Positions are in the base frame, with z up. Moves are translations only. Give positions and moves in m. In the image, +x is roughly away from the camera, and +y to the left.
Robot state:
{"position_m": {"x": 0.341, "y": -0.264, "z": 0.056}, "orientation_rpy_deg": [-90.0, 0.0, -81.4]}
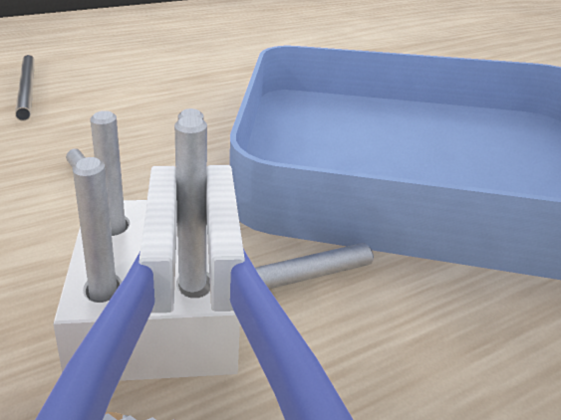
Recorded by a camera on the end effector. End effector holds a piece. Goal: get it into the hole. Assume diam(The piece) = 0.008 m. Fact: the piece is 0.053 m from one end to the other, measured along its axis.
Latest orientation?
[-90.0, 0.0, -81.4]
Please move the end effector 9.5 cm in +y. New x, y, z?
{"x": 0.341, "y": -0.169, "z": 0.056}
